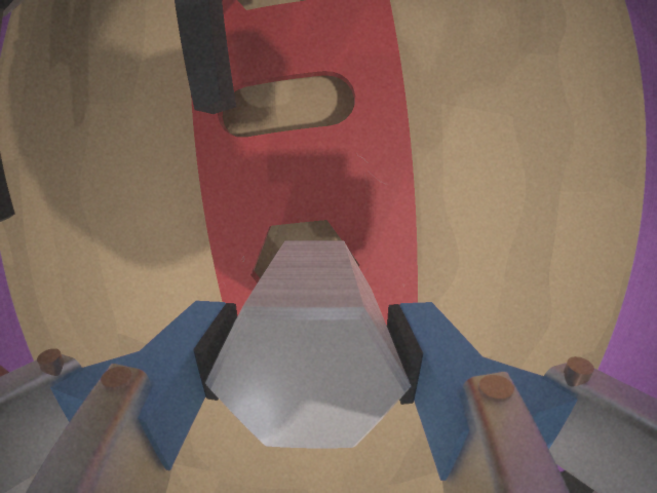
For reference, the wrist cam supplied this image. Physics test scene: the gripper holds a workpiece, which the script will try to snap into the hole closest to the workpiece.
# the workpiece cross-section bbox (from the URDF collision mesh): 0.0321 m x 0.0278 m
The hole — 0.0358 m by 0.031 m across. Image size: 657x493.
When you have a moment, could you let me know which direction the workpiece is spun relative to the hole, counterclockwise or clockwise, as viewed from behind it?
Clockwise

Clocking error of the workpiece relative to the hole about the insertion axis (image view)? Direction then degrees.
CW 5.9 deg

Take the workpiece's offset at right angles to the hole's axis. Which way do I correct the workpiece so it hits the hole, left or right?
left

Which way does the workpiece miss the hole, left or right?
right

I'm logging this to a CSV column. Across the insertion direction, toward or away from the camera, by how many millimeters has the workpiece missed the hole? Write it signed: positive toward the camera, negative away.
-0.8

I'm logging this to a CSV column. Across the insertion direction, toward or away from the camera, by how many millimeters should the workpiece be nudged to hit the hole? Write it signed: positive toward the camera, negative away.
0.8

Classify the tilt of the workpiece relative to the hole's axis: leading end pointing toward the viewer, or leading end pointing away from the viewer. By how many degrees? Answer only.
2.2° away

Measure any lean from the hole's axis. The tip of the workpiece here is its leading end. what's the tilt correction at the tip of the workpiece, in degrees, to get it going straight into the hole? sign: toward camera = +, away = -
+2.2°
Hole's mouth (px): (304, 270)
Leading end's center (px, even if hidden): (314, 287)
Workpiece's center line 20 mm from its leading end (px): (312, 318)
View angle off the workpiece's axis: 20.3°
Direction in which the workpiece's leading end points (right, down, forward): [-0.01, -0.21, 0.98]
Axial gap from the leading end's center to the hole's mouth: 10.8 mm
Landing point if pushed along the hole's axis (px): (316, 274)
